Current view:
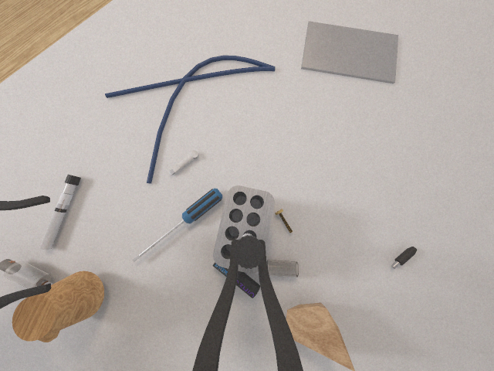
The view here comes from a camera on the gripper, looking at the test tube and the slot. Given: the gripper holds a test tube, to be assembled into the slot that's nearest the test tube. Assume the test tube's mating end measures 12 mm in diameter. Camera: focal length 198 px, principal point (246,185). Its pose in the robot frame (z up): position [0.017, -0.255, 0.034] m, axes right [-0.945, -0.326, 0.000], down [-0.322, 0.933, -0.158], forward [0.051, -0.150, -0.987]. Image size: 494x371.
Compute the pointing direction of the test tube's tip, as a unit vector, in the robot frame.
[-0.01, 0.05, -1.00]
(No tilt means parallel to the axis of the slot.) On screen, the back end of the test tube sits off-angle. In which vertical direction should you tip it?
Down
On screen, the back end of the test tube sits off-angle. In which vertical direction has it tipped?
Up
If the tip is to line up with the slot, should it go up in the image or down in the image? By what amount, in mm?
Up, 1.3 mm
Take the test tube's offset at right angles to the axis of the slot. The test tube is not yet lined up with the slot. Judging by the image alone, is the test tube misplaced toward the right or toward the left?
Toward the left
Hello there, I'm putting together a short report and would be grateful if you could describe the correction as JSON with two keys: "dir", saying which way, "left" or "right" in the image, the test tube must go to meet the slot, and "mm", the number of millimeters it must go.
{"dir": "right", "mm": 2.2}
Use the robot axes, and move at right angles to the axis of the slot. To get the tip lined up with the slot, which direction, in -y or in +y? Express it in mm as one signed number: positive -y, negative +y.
1.9
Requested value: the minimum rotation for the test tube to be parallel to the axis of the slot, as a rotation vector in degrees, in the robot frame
[-3, -1, 0]
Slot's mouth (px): (249,237)
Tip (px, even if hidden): (247,239)
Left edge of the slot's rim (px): (242,237)
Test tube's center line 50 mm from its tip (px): (247,243)
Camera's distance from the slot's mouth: 20.9 cm
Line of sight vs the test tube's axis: 3.3°
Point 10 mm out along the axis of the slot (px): (249,238)
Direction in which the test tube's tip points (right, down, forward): [0.00, 0.21, 0.98]
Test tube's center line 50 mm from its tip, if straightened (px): (247,247)
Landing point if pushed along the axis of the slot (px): (247,238)
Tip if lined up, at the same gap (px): (249,238)
